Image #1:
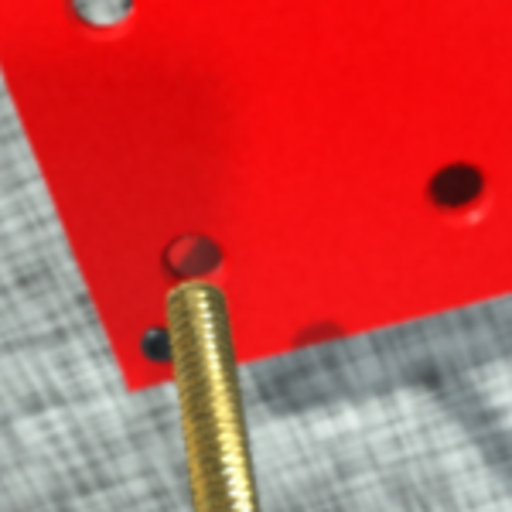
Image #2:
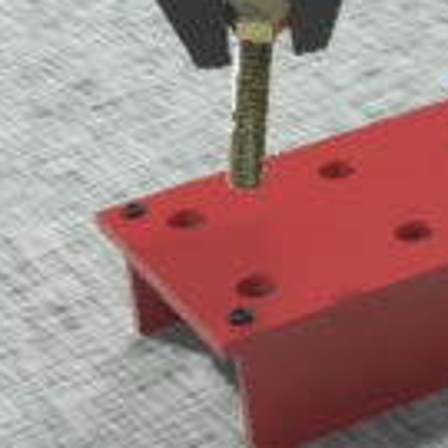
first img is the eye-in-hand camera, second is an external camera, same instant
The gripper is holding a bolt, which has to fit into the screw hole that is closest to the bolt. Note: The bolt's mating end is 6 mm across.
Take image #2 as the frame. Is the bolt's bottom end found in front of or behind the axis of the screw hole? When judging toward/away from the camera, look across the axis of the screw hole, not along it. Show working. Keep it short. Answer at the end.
Image #2: tip at (244, 180), screw hole at (258, 285)
Image #1: tip at (195, 299), screw hole at (195, 264)
Let g be the gap along the axis, d the offset away from image #2's camera, and s the offset to the right in image #2
s ≈ 0.2 mm
In image #2 it looks 17.7 mm out along the axis: 0.88 g + 0.47 d = 17.7
In image #1 it looks 3.3 mm out along the axis: 0.48 g - 0.88 d = 3.3
Solving: g = 17.1 mm, d = 5.6 mm
Final answer: behind
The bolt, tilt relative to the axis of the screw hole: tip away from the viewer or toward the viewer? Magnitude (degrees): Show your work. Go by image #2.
If it were straight, the bolt would be seen about 64° from end-on
It's seen about 45° from end-on
Its rear end leans 64 - 45 = 19° toward the viewer, so its tip points away from the viewer
Final answer: away, 19°
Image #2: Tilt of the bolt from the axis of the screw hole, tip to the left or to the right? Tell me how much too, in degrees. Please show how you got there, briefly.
Tip at (244, 180)
30 mm back along its center line: (255, 47)
If it were straight, that would be at (222, 15)
The difference has a component of 28.0 px to the right
At about 6.33 px/mm, that's 28.0 / 6.33 = 4.4 mm
Its rear end leans asin(4.4 / 30) = 8° that way, so its tip points to the left
Final answer: left, 8°
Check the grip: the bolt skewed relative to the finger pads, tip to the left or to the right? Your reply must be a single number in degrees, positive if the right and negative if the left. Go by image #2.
-7
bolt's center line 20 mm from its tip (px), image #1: (221, 473)
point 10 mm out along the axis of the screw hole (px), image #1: (192, 311)
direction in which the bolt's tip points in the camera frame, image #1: [-0.13, -0.76, 0.64]
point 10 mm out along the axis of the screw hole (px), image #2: (250, 232)
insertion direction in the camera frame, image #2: [0.07, 0.94, 0.32]
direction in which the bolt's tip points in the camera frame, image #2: [-0.16, 0.80, 0.58]
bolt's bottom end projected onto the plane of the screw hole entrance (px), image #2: (257, 270)
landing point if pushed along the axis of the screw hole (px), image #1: (199, 219)
